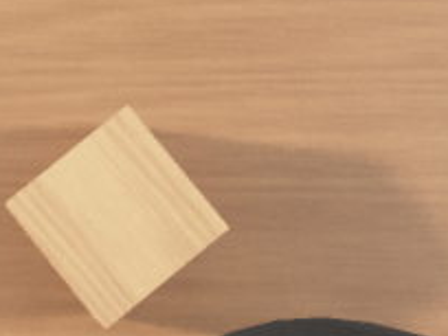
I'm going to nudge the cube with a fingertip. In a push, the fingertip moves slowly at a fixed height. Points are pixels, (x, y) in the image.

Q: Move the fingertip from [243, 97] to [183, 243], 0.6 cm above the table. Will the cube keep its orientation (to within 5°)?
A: No.
